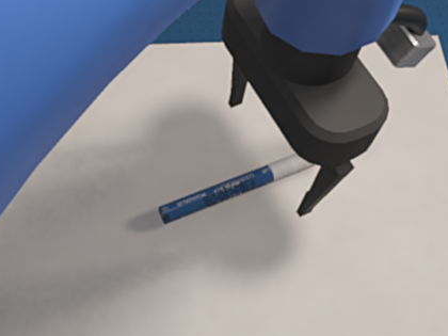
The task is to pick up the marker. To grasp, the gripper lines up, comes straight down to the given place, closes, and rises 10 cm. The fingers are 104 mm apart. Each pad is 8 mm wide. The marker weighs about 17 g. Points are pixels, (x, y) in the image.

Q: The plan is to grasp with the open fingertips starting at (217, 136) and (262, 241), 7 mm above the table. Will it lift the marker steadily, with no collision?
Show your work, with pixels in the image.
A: Way in: clear.
The fingers overlap it by 9 mm from their tips.
Width at the pads: 16 mm
Once gripped, the pads press on it about 5° from head-on.
Weight: about 17 g
Center of mass: (238, 185), 0 mm horizontally from the middle of where it's gripped
The pads can hold that.
Answer: Yes.
